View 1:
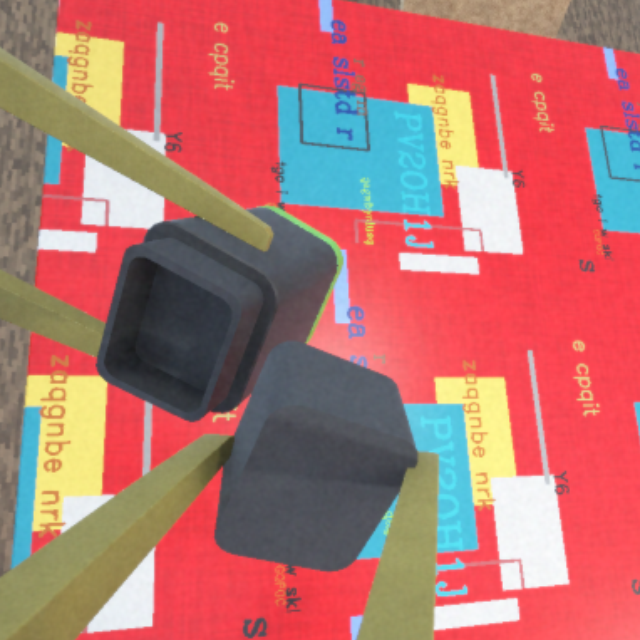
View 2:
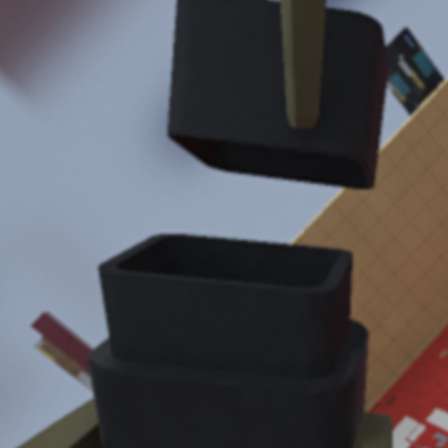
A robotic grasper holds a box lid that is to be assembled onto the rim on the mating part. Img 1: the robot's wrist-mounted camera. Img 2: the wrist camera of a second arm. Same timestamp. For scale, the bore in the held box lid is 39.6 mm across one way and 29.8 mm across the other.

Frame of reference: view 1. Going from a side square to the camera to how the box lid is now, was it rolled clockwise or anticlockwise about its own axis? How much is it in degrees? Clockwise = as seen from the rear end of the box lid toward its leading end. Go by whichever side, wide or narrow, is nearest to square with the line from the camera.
clockwise, 25°
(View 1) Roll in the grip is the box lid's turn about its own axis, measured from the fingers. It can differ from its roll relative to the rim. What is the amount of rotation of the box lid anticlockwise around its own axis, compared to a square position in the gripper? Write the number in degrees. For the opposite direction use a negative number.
-28
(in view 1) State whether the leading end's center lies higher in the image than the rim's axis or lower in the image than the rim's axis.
lower
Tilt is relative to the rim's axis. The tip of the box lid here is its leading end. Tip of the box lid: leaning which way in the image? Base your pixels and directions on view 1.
Left
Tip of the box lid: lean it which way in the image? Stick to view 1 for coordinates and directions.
Right
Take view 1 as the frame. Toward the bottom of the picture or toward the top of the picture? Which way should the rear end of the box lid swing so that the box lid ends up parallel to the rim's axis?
up
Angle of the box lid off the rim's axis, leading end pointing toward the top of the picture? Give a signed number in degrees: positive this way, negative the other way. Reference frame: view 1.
12
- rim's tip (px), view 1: [166, 339]
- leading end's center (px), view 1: [311, 428]
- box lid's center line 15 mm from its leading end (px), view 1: [314, 466]
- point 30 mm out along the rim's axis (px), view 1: [90, 379]
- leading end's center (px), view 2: [278, 164]
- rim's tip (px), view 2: [236, 259]
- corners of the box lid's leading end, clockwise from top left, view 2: [156, 130], [364, 157], [376, 192], [210, 170]
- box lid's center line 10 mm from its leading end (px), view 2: [283, 117]
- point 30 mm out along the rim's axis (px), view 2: [226, 60]
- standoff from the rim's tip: 10.5 mm
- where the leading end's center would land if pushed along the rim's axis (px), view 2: [279, 213]
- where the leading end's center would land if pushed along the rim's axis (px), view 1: [322, 412]
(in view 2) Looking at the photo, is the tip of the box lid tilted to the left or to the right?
To the left.
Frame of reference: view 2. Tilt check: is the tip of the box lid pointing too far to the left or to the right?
left
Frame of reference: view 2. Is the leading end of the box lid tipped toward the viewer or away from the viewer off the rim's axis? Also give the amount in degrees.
toward, 19°
